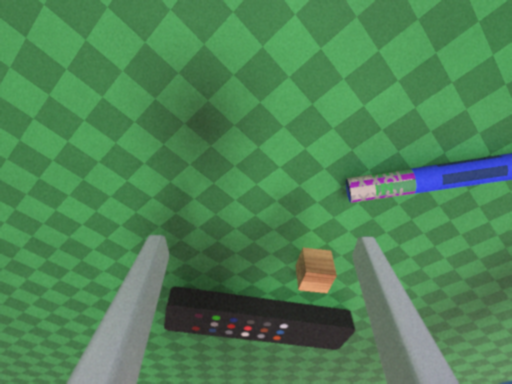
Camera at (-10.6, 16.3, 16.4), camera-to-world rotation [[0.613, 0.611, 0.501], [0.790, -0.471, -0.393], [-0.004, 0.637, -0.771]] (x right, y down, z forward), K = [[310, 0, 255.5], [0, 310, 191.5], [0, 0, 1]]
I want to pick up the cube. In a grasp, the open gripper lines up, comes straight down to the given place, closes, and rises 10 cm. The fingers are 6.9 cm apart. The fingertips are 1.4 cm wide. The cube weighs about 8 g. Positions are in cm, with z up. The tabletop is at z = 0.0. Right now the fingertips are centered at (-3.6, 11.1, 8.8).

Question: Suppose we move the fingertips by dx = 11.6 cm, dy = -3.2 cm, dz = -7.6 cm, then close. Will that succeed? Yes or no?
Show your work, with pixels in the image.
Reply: Open fingertips: (273, 264) and (361, 265)
Their height above the table: 1.2 cm
Way in: clear.
The fingers overlap it by 1.1 cm from their tips.
Width at the pads: 2.4 cm
Once gripped, the pads press on it about 5° from head-on.
Weight: about 8 g
Center of mass: (314, 270), 0.8 cm horizontally from the middle of where it's gripped
The pads can hold that.
Answer: Yes

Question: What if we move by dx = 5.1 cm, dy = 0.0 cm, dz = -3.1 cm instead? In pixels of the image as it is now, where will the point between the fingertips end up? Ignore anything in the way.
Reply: (319, 251)

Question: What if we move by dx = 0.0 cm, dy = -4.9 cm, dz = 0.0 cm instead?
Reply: (170, 291)

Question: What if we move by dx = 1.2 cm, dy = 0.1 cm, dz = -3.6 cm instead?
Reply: (276, 200)

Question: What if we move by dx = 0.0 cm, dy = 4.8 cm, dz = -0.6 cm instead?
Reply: (380, 171)

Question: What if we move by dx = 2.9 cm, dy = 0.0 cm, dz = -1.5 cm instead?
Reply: (299, 252)

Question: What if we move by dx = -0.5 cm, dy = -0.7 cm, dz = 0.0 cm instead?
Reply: (237, 245)

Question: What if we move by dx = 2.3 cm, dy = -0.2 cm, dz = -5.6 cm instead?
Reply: (282, 191)
